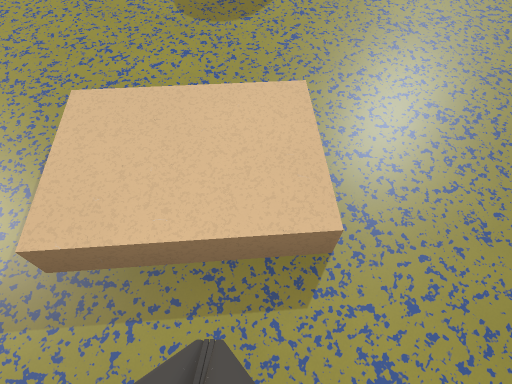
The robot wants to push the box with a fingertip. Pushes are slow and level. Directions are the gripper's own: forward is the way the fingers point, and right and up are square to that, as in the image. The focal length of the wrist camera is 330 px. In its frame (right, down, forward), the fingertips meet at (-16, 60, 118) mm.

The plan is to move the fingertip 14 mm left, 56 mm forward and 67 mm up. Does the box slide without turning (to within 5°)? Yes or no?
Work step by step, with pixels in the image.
The push goes from (209, 361) to (194, 167).
In the image, it goes mostly up.
The center of mass is at (191, 165). Projected to the push's height, it's at (190, 161).
The push's line passes through the center of mass.
Pushing up, through the center of mass, slides it with almost no turn.
Answer: Yes

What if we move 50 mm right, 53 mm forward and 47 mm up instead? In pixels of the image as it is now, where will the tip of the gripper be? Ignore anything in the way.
(320, 208)

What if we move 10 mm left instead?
(180, 361)
